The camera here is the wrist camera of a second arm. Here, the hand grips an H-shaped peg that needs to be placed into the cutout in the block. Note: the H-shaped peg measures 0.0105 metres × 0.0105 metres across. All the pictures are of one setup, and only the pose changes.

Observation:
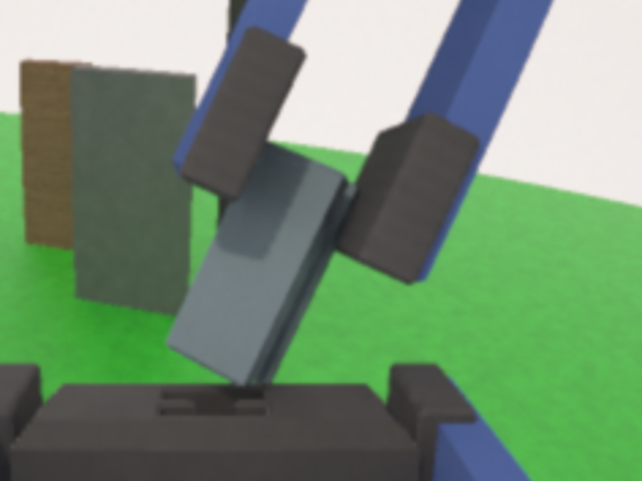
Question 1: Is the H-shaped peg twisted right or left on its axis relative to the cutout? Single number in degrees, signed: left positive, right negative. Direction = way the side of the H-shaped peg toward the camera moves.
24
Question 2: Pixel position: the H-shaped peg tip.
(218, 366)
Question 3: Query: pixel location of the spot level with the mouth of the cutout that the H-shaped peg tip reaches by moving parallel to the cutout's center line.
(218, 390)
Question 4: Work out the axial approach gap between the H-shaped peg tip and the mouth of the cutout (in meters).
0.0028 m

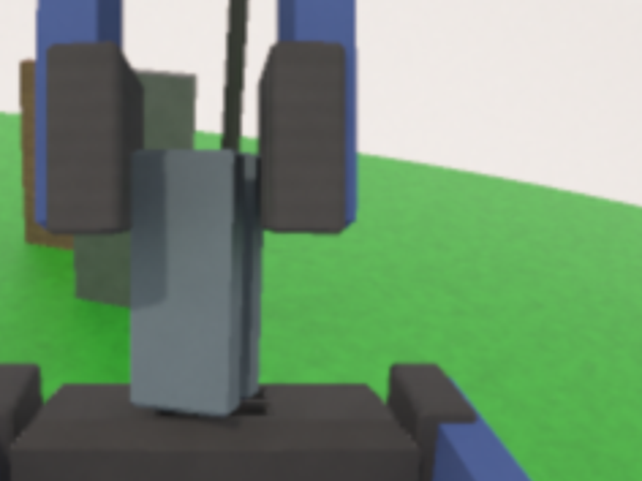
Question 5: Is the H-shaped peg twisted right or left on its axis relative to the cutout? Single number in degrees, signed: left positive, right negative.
20
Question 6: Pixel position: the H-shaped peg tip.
(196, 400)
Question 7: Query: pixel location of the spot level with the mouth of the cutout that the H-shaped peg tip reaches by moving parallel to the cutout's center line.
(196, 412)
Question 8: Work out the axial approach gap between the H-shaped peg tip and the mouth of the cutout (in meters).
0.0013 m

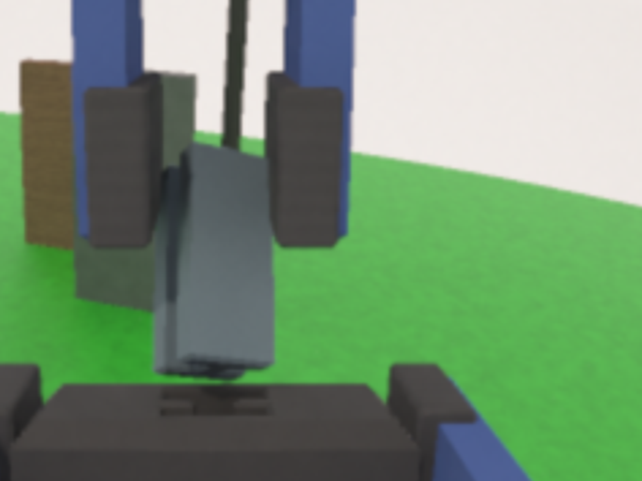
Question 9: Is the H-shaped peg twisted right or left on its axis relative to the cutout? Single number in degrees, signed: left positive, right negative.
-26
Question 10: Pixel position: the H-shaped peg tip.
(212, 371)
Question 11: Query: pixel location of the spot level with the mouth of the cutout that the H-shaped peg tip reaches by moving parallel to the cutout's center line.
(212, 394)
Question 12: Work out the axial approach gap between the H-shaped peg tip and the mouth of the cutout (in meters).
0.0028 m

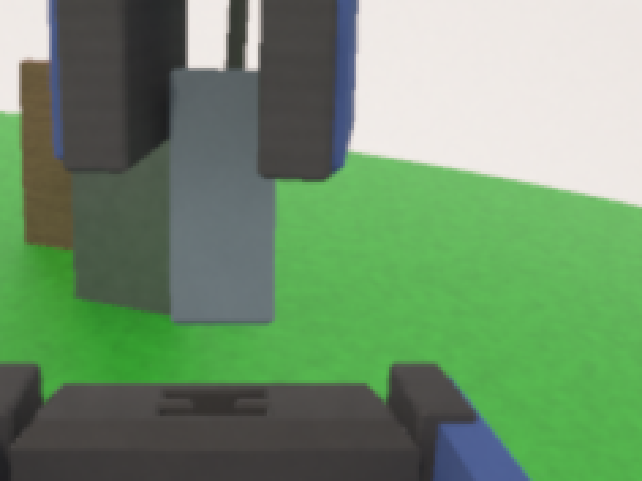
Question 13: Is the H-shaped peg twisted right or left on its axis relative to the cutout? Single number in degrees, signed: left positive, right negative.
0
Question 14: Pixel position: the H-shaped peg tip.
(221, 317)
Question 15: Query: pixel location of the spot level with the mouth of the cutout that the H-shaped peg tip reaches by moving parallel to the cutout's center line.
(221, 404)
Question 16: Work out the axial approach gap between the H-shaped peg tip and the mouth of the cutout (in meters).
0.0097 m

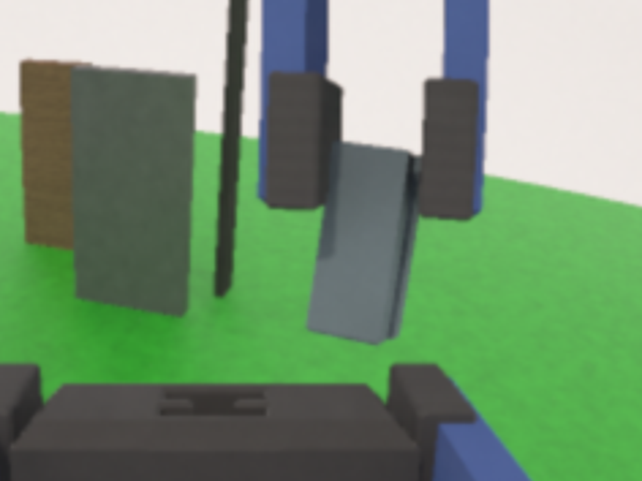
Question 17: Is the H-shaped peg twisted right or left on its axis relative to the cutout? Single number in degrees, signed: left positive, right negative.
27
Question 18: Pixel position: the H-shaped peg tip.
(353, 335)
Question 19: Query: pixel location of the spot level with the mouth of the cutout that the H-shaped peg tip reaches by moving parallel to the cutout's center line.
(352, 359)
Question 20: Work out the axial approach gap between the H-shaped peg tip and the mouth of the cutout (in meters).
0.0035 m

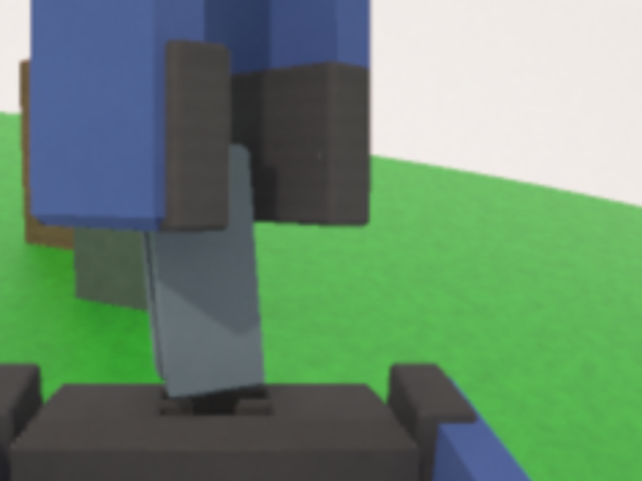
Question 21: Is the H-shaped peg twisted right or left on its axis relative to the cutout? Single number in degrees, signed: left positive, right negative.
-13
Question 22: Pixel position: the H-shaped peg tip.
(208, 380)
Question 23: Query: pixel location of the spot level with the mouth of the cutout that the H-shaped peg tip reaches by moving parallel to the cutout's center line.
(208, 397)
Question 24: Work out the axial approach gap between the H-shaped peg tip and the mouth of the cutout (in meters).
0.0020 m

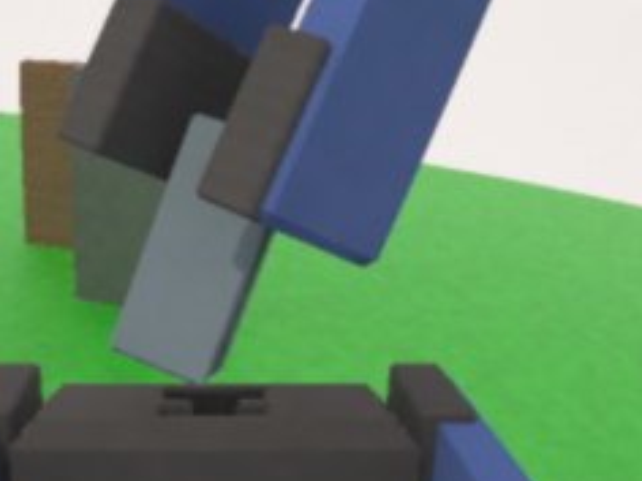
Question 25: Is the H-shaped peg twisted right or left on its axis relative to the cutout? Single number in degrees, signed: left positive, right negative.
13
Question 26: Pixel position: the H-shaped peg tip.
(167, 362)
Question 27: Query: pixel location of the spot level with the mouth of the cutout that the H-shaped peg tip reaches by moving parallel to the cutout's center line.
(167, 404)
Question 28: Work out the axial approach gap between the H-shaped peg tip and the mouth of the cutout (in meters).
0.0048 m

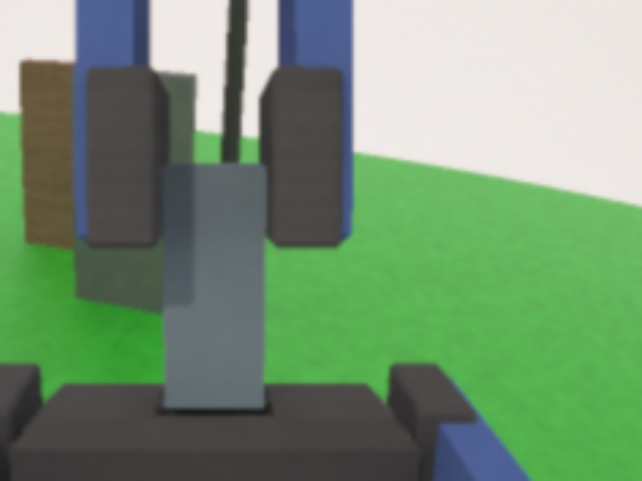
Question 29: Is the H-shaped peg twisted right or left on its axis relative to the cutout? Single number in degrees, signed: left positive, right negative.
0
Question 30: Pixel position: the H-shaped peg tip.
(214, 399)
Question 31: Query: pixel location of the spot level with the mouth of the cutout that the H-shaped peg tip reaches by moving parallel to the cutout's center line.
(214, 400)
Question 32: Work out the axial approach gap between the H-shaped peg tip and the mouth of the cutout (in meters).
0.0001 m
